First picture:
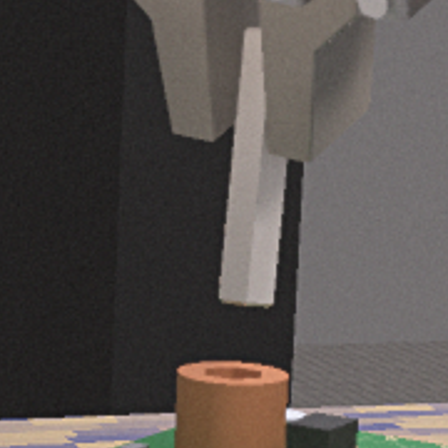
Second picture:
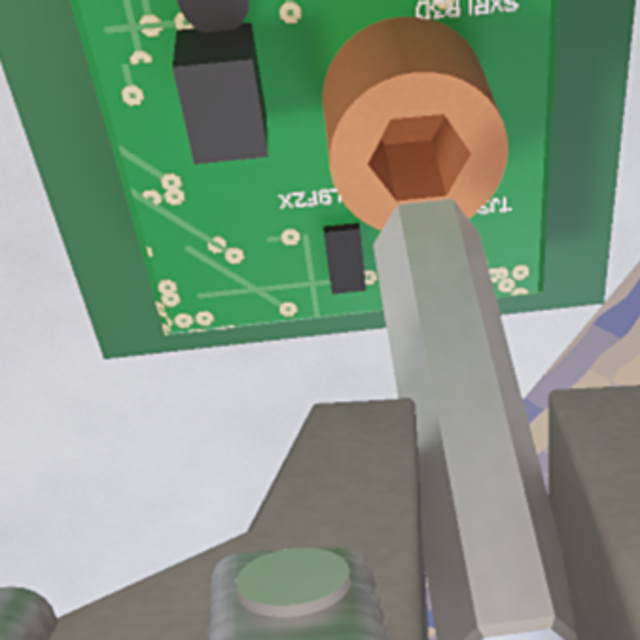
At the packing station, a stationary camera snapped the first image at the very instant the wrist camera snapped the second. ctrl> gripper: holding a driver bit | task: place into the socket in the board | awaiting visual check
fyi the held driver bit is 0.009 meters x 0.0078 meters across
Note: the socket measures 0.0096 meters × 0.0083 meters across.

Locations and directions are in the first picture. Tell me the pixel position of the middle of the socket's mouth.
(233,373)

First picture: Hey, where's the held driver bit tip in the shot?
(245,303)

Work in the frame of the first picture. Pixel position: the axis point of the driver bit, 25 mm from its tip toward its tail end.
(262,132)

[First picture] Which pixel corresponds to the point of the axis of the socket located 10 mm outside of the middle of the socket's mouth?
(236,305)

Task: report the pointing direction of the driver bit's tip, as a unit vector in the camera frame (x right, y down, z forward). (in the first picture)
[-0.10, 0.99, 0.11]

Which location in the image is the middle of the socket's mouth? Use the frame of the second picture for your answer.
(419,158)

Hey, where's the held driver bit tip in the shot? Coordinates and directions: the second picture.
(425,234)

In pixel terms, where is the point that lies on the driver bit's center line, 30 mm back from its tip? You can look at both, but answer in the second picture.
(486,525)

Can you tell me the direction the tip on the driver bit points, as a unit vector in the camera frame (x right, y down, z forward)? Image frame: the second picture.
[-0.13, -0.77, 0.62]

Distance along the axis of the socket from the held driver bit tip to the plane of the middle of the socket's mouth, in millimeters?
10 mm

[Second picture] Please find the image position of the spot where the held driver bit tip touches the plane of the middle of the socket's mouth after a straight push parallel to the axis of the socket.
(411,172)

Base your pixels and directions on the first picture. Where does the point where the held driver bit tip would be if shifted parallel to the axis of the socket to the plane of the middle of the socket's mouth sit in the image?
(241,372)

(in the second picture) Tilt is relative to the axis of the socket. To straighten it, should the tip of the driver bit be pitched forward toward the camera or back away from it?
The tip should be pitched back away from the camera.

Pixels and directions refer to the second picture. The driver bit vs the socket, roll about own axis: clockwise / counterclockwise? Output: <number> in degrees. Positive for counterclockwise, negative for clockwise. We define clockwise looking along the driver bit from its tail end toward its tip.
0

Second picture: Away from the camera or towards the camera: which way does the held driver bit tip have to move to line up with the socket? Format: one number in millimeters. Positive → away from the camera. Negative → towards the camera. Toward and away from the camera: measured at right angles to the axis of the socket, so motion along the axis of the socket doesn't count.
-1

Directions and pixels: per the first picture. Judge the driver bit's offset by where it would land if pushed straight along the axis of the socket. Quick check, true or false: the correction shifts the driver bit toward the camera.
True
